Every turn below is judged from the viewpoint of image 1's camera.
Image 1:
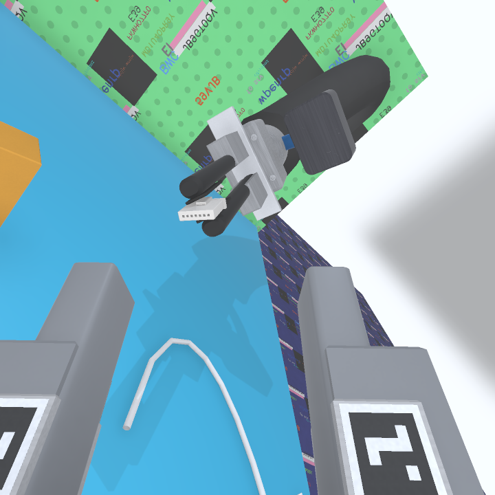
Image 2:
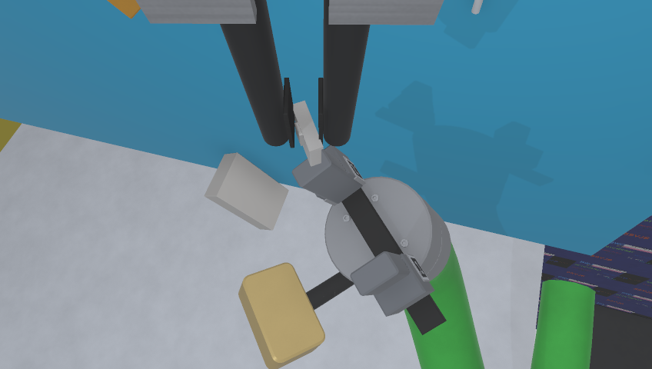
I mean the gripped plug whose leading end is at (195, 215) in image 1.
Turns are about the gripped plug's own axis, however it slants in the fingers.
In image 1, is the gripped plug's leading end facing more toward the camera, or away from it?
toward
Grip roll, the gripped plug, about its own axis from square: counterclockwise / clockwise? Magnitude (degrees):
20.6 degrees clockwise
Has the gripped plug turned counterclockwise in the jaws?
no
